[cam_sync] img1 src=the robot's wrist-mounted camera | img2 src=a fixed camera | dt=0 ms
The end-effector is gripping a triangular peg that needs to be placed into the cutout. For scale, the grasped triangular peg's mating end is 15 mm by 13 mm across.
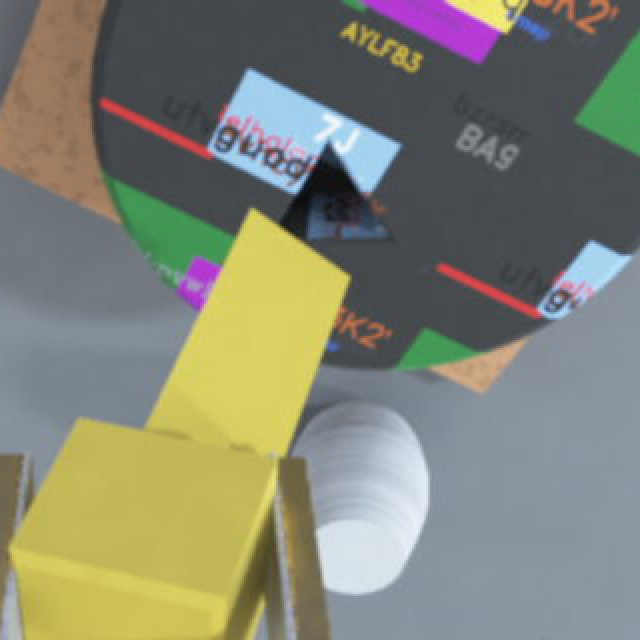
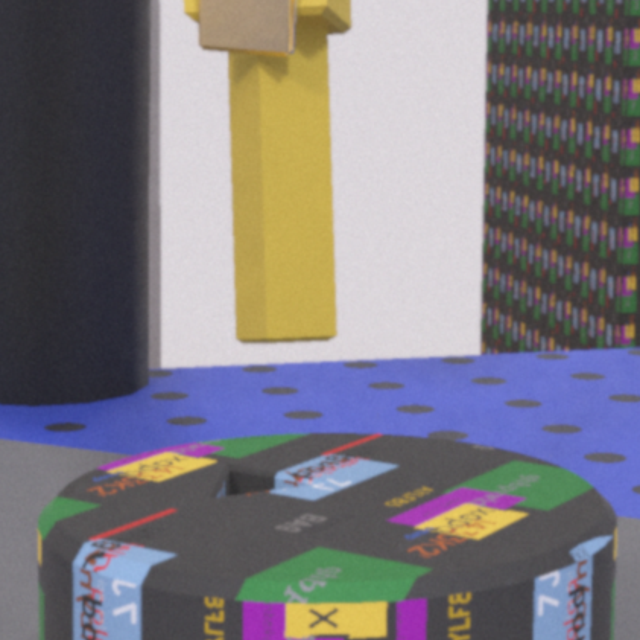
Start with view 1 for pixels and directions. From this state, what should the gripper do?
Tilt the triangular peg's back end 10° right and 4° to the near side, pivoting on its tip. Twist it 24° clockwise, as seen from its back end. Move the triangular peg 5.1 mm right and 2.3 mm to the far side. Then guide it straight in.

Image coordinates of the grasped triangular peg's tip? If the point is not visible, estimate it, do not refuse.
[283, 262]

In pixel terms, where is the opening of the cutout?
[328, 209]

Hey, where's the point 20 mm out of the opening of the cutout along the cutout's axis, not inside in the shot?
[321, 285]

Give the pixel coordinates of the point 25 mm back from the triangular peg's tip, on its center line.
[231, 383]

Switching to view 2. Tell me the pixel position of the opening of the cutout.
[256, 481]

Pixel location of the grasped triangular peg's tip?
[280, 342]

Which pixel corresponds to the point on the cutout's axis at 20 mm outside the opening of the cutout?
[256, 342]

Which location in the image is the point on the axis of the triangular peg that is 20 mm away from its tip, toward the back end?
[276, 203]

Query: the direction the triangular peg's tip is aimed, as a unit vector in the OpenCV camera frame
[0.03, 1.00, -0.04]

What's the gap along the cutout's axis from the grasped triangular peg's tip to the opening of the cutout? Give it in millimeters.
19.1 mm

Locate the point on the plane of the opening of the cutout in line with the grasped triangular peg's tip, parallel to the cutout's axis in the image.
[279, 472]

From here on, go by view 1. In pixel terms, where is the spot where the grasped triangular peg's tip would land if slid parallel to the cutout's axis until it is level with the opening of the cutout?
[292, 191]

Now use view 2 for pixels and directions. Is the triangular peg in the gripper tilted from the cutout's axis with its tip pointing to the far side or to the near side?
Near side

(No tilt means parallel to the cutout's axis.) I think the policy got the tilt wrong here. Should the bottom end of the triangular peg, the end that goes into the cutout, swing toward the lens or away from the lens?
away
